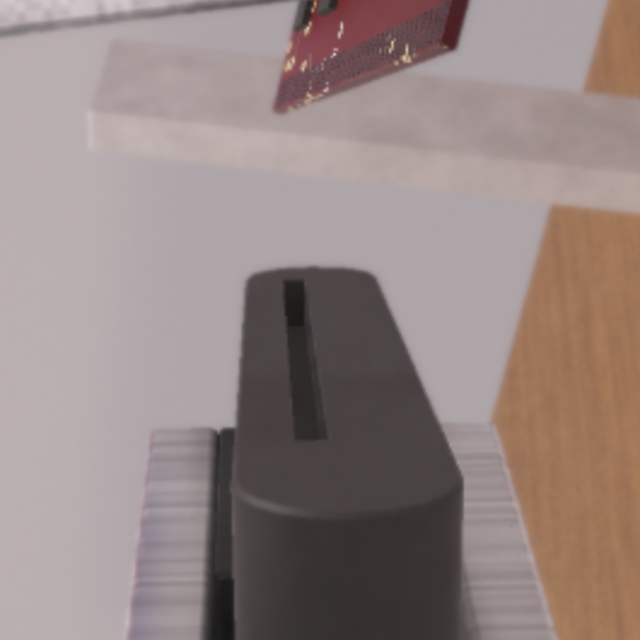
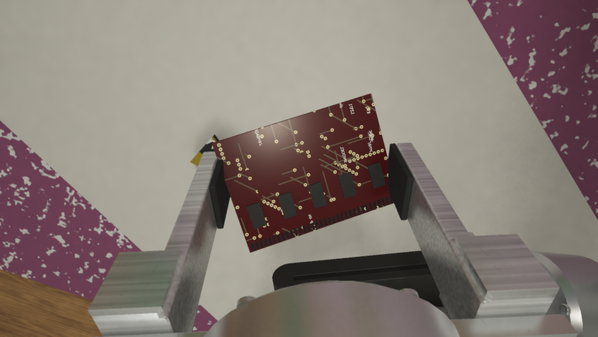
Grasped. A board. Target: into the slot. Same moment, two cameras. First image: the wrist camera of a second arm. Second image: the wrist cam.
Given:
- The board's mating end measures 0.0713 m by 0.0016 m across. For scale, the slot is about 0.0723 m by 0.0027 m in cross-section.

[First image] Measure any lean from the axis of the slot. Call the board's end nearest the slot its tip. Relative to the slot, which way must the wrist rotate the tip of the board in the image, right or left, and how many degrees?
Right, 15 degrees
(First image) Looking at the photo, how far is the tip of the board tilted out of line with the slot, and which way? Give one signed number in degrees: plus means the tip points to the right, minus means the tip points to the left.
-15°
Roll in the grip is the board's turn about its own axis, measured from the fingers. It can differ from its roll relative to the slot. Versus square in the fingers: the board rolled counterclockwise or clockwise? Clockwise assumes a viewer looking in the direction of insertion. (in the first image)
counterclockwise
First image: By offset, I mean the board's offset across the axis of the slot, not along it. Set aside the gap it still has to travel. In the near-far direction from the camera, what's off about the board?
It's too far from the camera.
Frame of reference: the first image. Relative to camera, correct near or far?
Near
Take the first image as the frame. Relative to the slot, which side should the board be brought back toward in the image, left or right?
Left
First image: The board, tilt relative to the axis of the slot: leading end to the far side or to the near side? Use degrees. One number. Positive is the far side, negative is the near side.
-12
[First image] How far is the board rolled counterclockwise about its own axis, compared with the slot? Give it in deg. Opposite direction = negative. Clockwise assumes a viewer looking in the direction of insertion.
+10
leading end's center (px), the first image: (343, 88)
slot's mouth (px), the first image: (300, 341)
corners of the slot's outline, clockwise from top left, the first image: (283, 280), (304, 279), (328, 437), (294, 438)
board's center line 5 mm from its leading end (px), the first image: (355, 43)
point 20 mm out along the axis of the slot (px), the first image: (298, 140)
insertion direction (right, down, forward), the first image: [0.02, 0.95, 0.31]
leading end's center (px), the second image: (325, 226)
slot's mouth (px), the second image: (370, 270)
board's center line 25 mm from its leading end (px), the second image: (310, 174)
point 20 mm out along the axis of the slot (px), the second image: (369, 236)
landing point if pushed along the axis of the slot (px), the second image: (329, 266)
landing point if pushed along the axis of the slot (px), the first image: (344, 304)
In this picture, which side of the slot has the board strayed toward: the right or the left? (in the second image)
It has strayed toward the left.
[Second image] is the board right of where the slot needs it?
no
